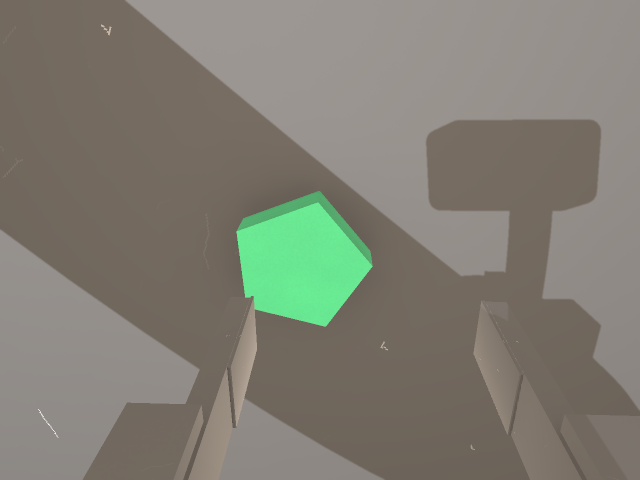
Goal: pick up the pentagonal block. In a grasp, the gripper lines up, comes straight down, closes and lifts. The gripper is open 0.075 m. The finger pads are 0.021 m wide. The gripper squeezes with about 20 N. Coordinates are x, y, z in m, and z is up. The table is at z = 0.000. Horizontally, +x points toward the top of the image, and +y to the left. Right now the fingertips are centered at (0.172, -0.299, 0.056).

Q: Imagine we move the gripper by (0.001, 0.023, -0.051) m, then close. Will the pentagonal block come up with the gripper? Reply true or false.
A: true

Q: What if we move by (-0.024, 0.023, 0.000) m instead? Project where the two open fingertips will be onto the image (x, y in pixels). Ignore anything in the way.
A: (196, 377) and (403, 382)

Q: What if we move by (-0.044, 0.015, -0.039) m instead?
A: (241, 357) and (407, 361)
